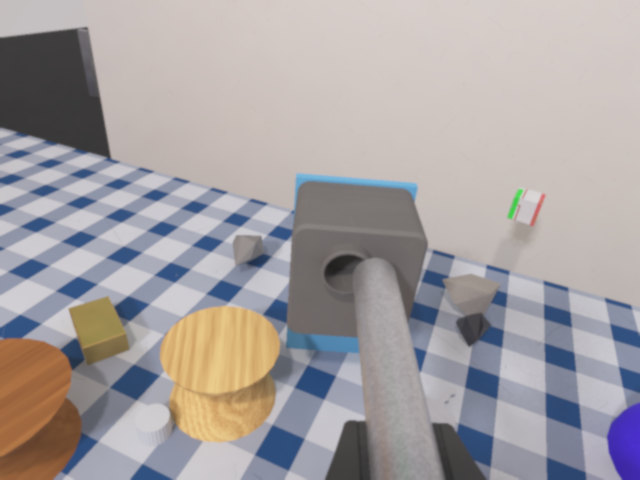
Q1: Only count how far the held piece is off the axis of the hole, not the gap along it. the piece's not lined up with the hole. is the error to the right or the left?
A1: to the right
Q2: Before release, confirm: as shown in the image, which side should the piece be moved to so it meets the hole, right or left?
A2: Left
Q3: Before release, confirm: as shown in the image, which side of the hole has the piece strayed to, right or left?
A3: Right
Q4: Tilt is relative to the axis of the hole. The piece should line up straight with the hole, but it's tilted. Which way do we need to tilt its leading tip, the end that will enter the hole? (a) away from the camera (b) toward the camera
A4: b
